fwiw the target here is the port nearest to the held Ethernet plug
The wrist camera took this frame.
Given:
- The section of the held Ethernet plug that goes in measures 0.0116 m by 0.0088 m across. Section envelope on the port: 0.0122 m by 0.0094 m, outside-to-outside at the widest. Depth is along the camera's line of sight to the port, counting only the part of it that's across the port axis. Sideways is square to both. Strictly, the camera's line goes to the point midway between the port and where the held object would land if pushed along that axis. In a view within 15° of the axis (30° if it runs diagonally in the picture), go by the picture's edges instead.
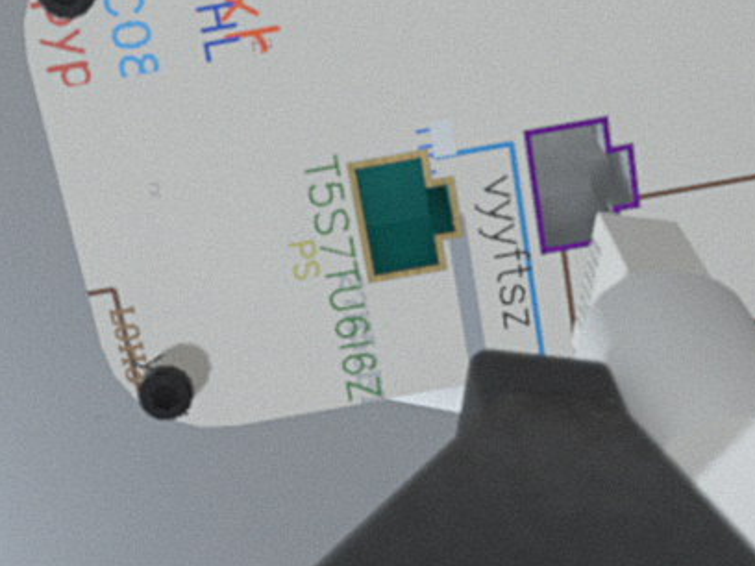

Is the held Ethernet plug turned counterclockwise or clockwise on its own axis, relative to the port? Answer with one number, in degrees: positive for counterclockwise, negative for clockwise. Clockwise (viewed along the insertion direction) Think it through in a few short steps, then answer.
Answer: Across its tip, its midline runs from [571, 275] to [674, 287]
Matched to the port, that would run from [570, 290] to [675, 272]
So it's rolled about 18° clockwise
=> -18
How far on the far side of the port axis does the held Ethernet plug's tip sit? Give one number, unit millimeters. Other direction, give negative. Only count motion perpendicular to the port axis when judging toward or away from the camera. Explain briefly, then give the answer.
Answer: Tip at [622, 281], port at [573, 186]
Gap along the axis ≈ 33.0 mm
Pushed straight in, it lands at [562, 159]
Its miss has a component of 28.7 px toward the camera
Scale that way ≈ 9.19 px/mm
Offset = 28.7 / 9.19 = 3.1 mm
=> -3.1
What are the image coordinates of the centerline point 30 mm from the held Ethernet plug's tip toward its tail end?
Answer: [707, 452]
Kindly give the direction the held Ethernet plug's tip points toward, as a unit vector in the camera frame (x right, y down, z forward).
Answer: [-0.06, -0.37, 0.93]
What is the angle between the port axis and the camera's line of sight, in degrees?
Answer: 21 deg
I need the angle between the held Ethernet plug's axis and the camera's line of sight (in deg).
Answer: 25 deg
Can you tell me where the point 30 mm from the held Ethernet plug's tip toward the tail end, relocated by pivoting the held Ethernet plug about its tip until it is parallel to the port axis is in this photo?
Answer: [707, 452]
